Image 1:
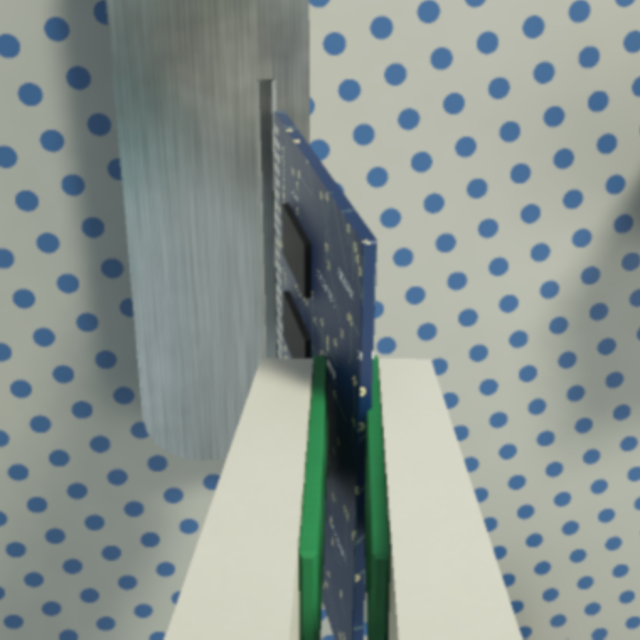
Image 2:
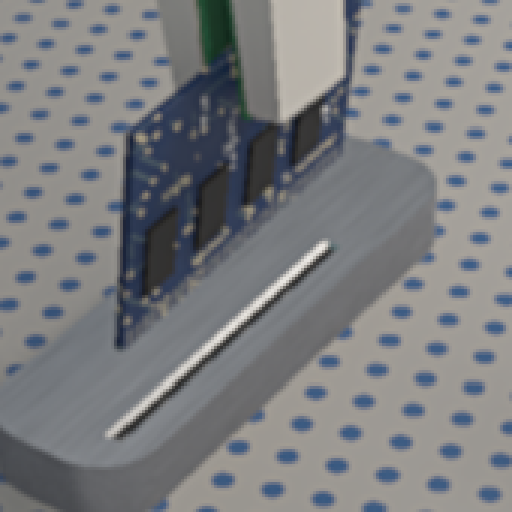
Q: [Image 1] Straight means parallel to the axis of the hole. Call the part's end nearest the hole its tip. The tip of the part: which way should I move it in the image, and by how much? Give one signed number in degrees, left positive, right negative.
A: -8°
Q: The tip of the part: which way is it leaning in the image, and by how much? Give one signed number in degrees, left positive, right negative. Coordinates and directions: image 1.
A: 8°
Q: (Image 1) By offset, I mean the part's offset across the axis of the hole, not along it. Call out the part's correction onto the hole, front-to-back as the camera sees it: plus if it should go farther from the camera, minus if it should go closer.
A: +1 mm
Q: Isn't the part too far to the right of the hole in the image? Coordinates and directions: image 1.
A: Yes
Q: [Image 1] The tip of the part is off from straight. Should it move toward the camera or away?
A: away
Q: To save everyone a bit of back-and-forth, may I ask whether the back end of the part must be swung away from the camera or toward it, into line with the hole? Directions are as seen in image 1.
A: Toward
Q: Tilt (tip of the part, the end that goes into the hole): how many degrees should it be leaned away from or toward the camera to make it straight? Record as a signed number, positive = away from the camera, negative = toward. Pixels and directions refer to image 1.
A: 3°
